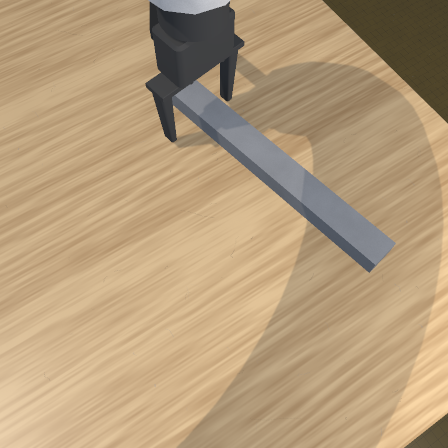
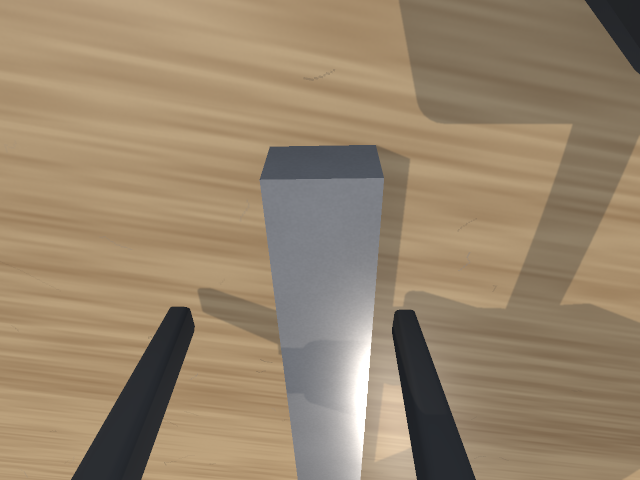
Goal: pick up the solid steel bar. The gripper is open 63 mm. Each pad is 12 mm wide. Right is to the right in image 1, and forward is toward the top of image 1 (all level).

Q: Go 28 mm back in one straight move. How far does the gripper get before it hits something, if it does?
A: About 12 mm
